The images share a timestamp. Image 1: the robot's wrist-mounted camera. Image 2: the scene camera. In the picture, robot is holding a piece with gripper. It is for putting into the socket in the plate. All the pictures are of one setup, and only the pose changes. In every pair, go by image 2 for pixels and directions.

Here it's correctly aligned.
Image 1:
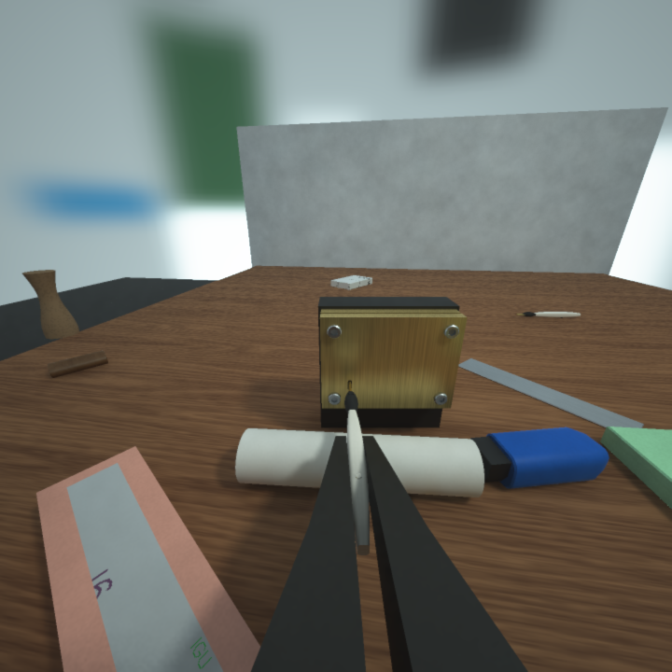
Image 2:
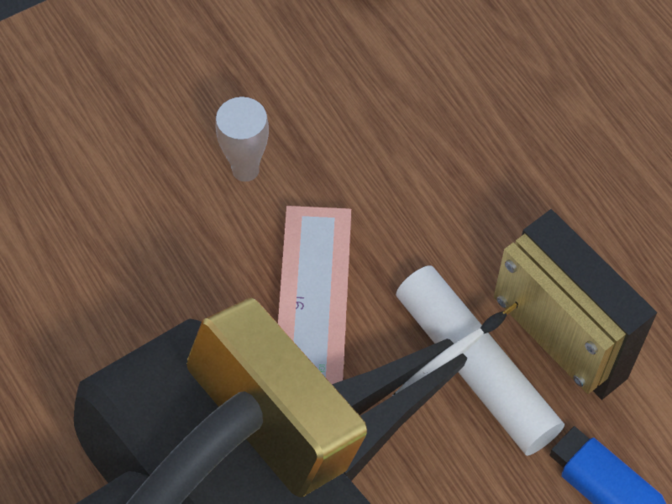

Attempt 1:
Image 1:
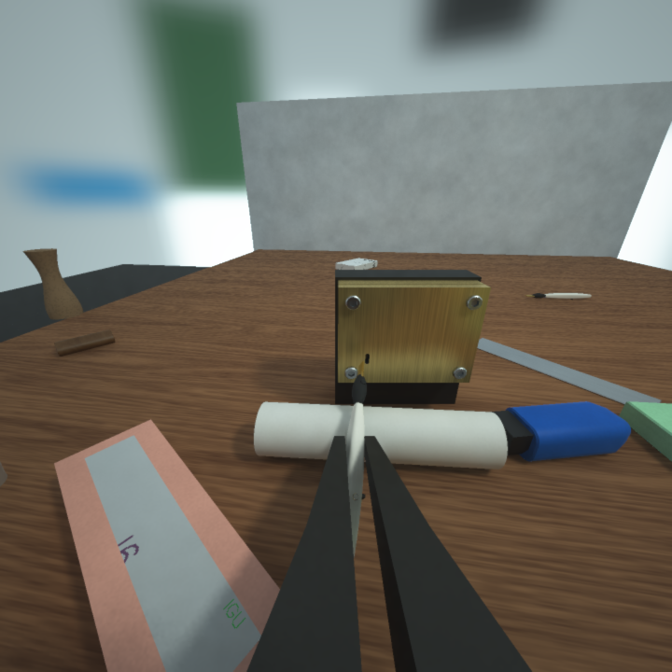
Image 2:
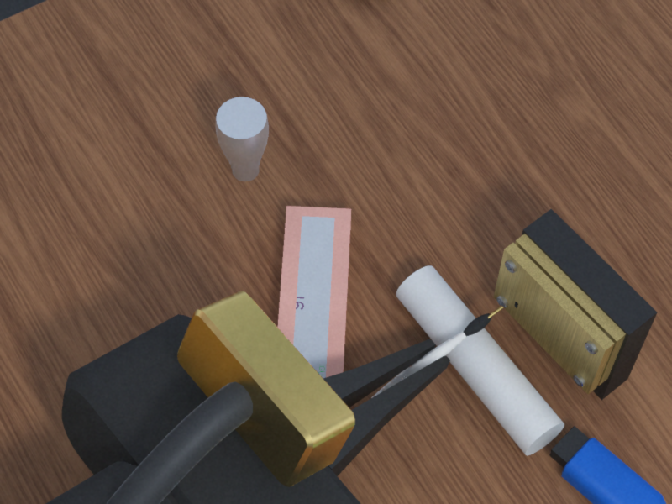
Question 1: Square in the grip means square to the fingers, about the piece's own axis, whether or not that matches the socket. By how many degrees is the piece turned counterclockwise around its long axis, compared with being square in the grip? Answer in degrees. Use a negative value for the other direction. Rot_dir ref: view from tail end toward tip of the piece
-23
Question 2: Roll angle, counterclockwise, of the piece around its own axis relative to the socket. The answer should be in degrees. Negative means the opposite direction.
-24
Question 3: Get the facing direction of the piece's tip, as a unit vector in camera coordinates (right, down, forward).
[0.81, -0.59, -0.04]
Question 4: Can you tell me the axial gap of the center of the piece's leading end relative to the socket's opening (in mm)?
5 mm

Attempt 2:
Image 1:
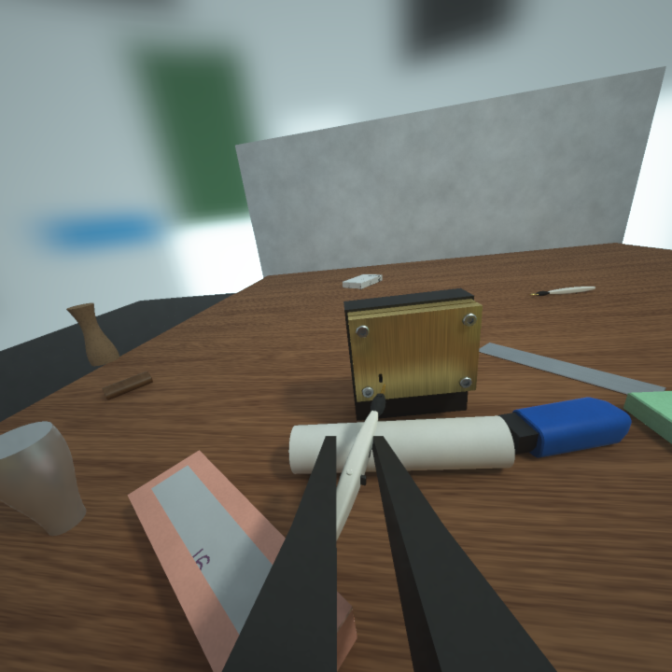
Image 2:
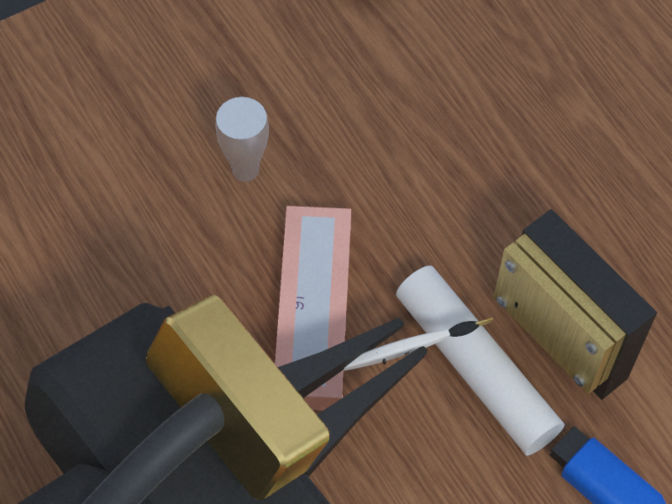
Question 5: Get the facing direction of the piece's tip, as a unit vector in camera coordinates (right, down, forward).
[0.94, -0.28, 0.21]
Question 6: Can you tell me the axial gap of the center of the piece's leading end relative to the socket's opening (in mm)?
14 mm

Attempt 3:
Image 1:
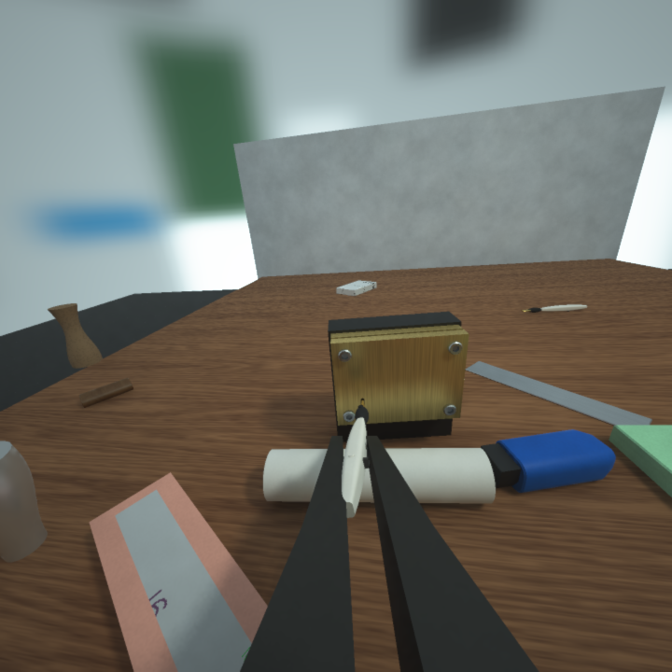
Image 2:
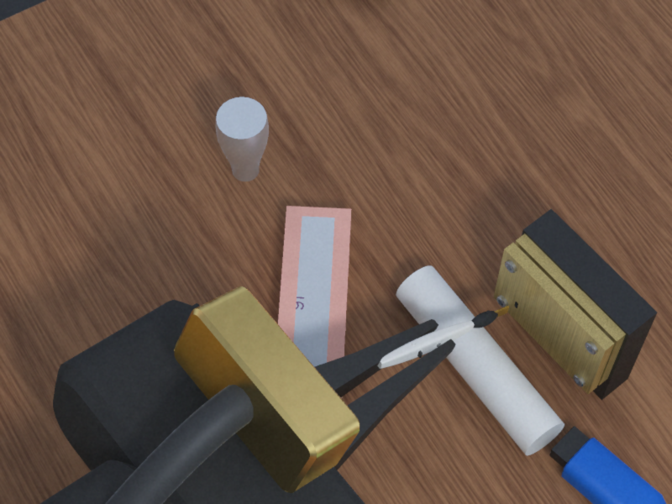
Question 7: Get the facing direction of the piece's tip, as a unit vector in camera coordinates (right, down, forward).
[0.81, -0.30, 0.51]
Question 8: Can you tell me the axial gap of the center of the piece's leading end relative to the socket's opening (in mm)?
5 mm

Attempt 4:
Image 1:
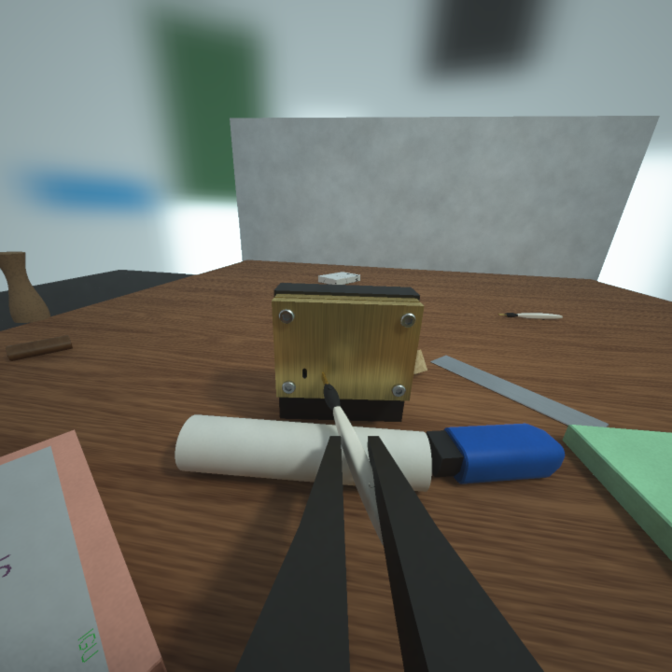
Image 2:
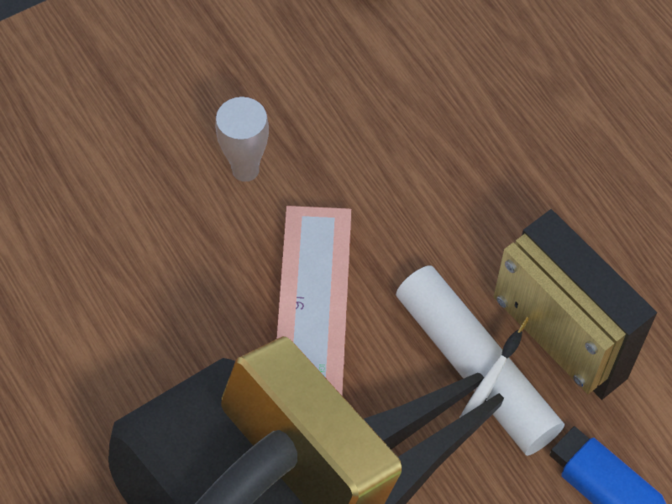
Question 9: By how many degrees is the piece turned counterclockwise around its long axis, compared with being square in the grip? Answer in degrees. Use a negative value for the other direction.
-5
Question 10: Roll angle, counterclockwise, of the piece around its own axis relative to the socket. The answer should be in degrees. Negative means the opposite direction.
-1
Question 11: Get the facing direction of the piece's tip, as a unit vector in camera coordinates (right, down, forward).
[0.53, -0.81, 0.24]
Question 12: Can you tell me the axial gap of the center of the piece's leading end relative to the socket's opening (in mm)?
1 mm

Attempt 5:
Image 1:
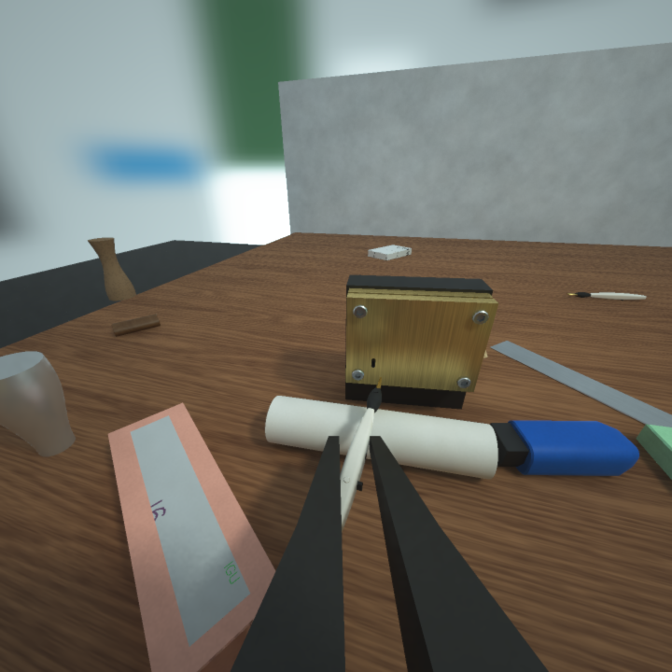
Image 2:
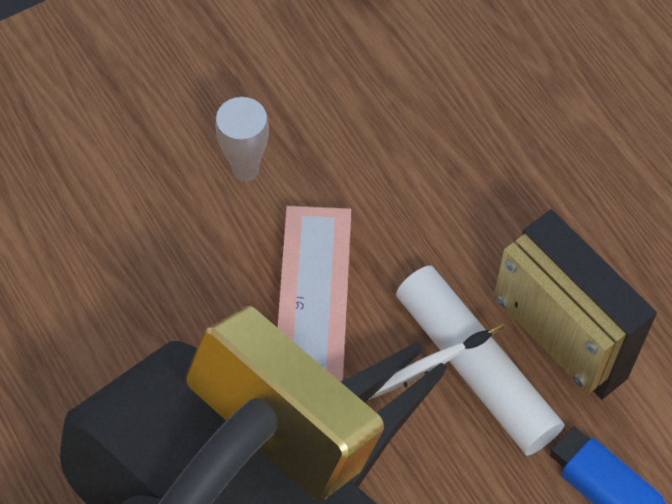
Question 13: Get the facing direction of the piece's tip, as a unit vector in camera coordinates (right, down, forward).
[0.88, -0.42, 0.24]
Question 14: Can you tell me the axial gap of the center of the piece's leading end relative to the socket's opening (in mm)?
10 mm
